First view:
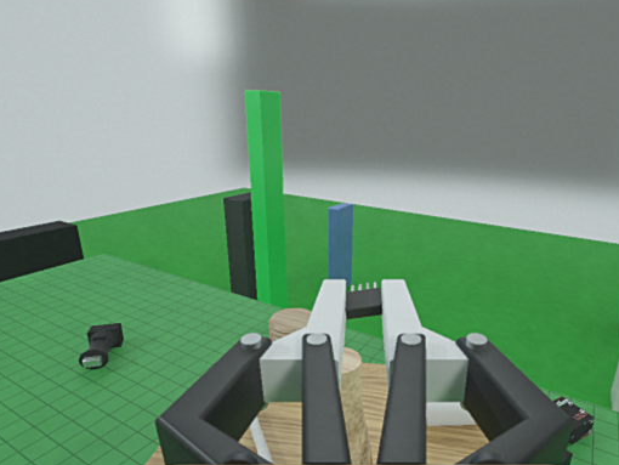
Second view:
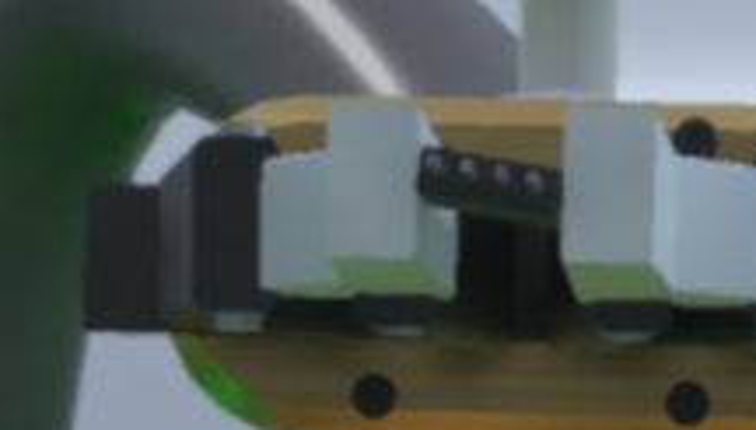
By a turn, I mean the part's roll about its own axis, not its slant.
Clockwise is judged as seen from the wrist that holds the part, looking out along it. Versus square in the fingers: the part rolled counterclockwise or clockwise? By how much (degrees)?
Counterclockwise, 9°
